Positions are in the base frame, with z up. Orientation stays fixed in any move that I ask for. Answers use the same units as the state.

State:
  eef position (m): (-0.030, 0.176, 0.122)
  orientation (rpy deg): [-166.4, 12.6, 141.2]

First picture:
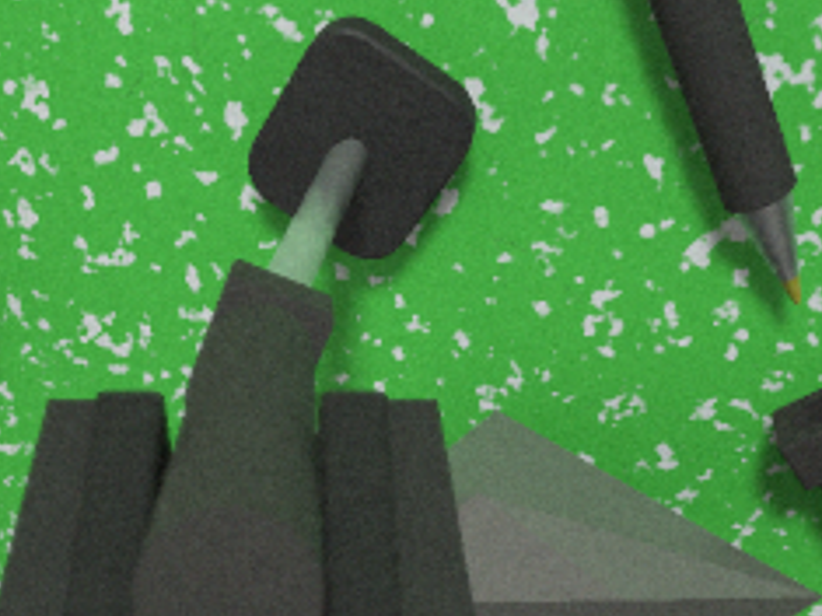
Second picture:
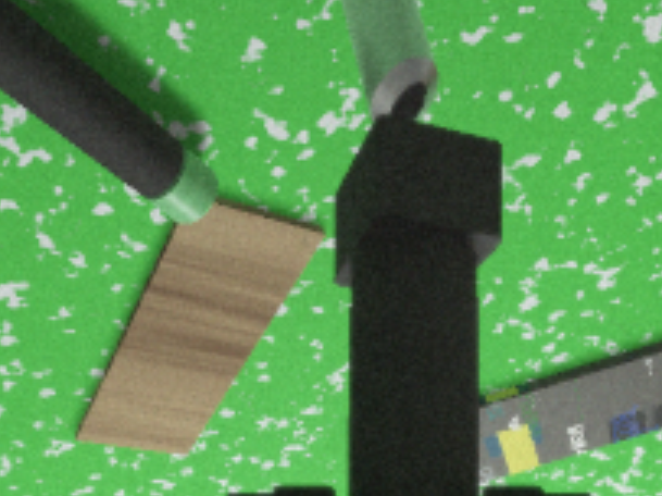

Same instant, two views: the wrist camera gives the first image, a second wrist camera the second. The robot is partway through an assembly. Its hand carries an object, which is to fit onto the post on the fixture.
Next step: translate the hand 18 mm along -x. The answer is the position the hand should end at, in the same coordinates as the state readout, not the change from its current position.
(-0.048, 0.176, 0.122)
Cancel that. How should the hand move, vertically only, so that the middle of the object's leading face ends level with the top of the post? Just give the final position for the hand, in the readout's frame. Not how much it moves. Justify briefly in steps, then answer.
Now at (-0.030, 0.176, 0.122)
Move by (0.000, 0.000, -0.008)
x: -0.030 + 0.000 = -0.030
y: 0.176 + 0.000 = 0.176
z: 0.122 - 0.008 = 0.114
Final answer: (-0.030, 0.176, 0.114)
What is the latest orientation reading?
[-166.4, 12.6, 141.2]
